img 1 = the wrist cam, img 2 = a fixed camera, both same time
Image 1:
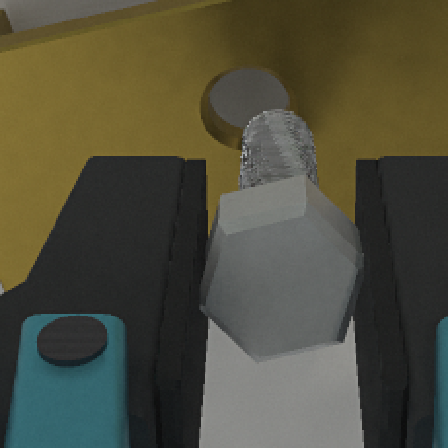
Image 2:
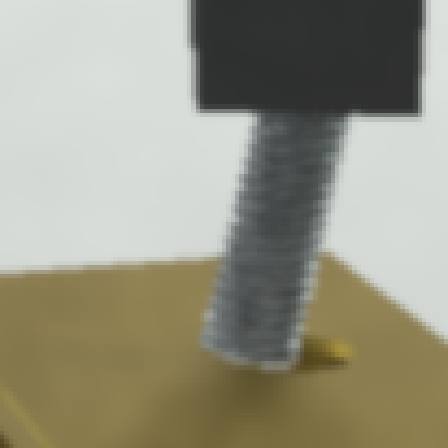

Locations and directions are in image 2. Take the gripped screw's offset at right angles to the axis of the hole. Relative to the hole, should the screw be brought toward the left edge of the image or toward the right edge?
It should be brought toward the right edge.
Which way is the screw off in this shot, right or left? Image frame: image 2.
It's off to the left.
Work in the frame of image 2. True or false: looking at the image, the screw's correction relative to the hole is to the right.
True
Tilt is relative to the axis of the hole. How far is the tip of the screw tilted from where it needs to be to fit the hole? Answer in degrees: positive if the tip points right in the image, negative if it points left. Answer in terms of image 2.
-13°
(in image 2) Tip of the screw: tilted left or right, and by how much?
Left by 13°
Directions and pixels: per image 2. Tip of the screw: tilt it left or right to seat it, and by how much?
Right by 13°
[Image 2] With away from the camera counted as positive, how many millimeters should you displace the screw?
3 mm
